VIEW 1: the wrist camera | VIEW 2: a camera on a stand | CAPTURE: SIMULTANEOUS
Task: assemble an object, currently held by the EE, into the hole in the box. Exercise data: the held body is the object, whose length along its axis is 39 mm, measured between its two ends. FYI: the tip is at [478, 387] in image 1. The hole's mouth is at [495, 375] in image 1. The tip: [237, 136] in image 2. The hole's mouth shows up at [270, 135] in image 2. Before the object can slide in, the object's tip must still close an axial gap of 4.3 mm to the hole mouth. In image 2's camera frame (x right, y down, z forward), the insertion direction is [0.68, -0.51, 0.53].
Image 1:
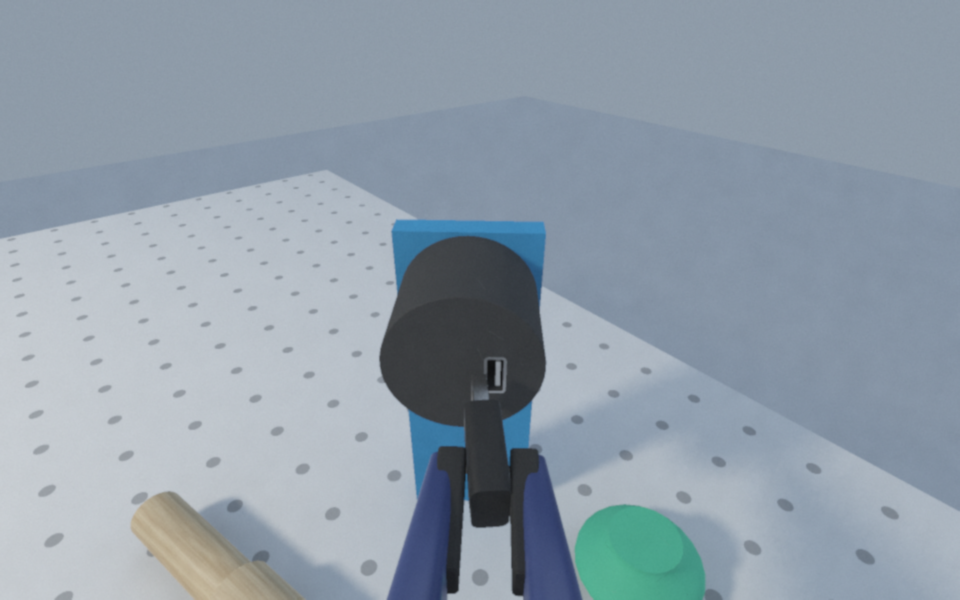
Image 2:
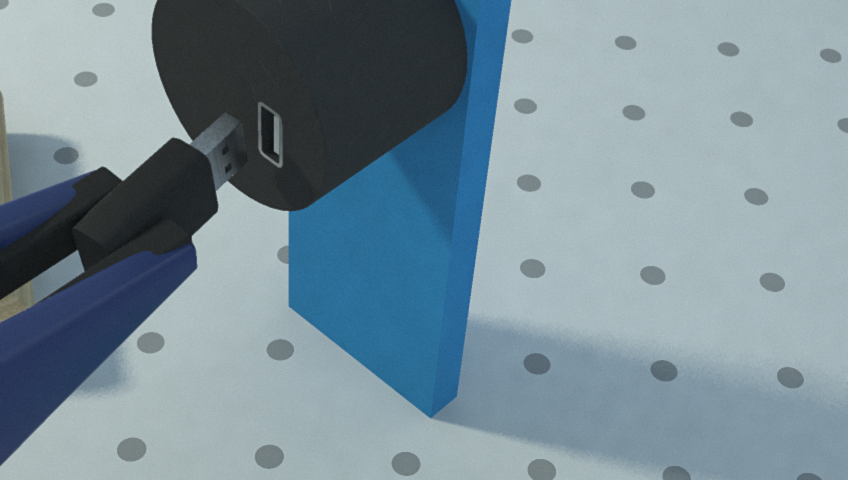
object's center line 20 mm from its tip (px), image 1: [484, 442]
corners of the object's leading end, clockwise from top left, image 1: [471, 373], [486, 373], [485, 399], [471, 400]
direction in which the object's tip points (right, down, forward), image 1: [-0.08, -0.63, 0.78]
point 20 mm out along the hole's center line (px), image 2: [193, 184]
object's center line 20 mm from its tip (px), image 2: [168, 199]
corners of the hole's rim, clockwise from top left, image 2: [260, 104], [279, 117], [279, 164], [261, 151]
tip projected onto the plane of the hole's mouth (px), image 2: [253, 126]
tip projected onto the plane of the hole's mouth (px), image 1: [479, 377]
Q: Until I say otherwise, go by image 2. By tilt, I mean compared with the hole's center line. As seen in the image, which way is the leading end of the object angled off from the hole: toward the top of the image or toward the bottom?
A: top
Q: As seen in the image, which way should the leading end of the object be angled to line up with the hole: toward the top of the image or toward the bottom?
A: bottom
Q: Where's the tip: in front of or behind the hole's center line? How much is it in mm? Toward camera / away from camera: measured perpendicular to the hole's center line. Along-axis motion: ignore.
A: 3.9 mm behind
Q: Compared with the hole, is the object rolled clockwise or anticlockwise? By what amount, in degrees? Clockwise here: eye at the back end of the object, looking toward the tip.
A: 0.0 degrees
